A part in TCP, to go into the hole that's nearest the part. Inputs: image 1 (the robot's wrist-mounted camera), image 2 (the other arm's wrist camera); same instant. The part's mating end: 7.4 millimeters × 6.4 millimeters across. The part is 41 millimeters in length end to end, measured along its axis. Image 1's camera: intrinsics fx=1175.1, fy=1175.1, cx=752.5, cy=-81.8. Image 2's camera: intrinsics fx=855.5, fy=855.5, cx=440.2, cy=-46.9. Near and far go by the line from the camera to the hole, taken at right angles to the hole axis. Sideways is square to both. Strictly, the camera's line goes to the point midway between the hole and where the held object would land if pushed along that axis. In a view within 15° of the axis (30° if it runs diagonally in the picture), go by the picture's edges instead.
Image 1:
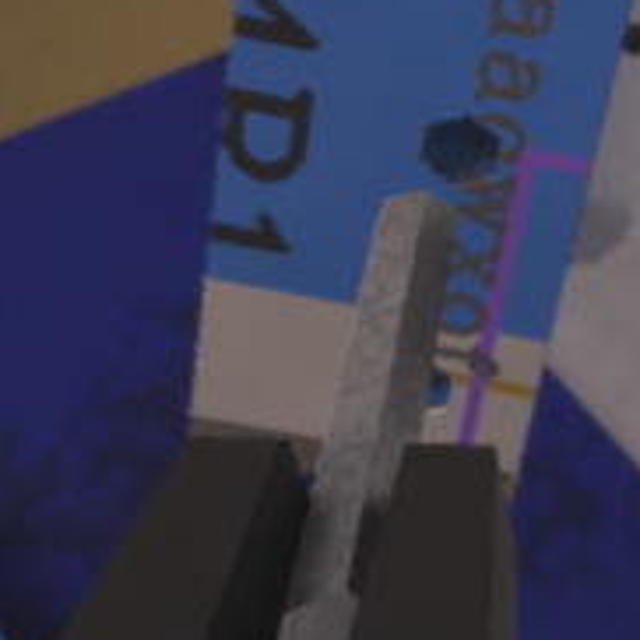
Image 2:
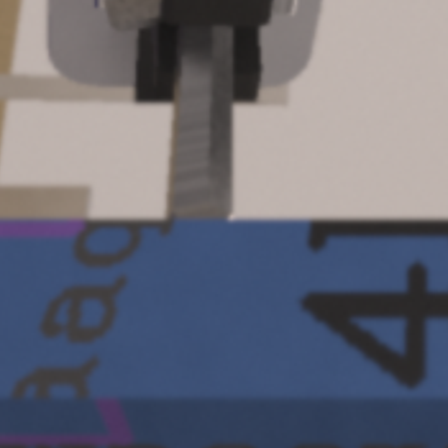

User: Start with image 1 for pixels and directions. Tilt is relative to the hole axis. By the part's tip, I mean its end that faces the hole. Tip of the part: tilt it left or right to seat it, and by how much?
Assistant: Right by 8°
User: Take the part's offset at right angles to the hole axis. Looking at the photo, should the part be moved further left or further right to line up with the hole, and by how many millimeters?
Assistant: Further right, 1 mm
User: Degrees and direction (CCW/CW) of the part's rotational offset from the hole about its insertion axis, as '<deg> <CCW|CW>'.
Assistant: 6 CW
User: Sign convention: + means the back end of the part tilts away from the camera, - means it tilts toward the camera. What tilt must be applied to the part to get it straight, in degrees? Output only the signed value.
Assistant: -9
